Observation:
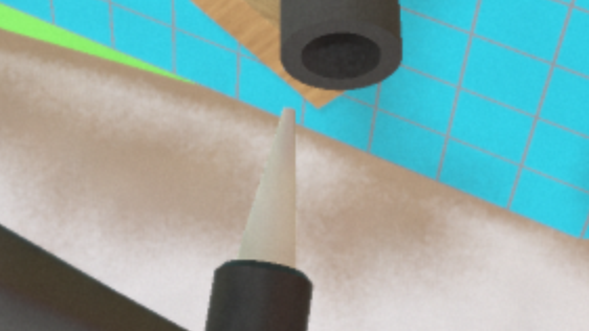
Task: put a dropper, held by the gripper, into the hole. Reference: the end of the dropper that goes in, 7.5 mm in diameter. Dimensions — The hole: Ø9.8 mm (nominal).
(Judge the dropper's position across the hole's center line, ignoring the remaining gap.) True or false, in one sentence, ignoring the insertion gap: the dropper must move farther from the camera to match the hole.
False, it must not move farther from the camera.

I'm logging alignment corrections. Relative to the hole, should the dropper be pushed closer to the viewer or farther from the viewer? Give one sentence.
It should be pushed closer to the viewer.

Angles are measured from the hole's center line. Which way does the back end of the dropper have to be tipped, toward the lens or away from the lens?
Toward the lens

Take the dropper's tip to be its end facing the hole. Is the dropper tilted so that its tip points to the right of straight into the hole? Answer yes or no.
yes

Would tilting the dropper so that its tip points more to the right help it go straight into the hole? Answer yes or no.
no
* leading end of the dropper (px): (289, 109)
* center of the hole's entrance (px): (341, 56)
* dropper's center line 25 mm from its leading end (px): (258, 312)
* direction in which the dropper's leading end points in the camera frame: [0.14, -0.89, 0.43]
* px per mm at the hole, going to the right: 8.2
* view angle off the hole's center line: 55 deg
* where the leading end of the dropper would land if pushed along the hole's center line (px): (289, 91)
